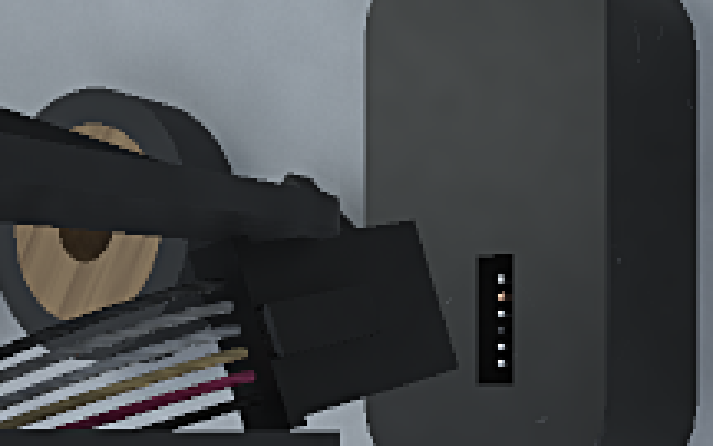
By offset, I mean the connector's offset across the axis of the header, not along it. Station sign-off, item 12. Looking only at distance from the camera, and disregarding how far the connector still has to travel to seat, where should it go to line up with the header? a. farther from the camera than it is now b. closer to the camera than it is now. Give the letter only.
a

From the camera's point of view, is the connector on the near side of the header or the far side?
The near side.

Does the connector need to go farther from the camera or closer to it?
Farther from the camera, by 9.4 mm.

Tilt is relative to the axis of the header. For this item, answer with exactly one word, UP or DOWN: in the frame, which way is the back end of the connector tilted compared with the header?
DOWN

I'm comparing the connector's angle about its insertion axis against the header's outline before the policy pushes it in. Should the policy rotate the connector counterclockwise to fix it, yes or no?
No.

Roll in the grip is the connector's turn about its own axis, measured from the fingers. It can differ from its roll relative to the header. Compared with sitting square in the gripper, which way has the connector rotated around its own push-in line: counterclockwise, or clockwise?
It has rotated counterclockwise, by 12 degrees.

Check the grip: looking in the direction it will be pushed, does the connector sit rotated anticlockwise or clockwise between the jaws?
It sits rotated anticlockwise between the jaws.
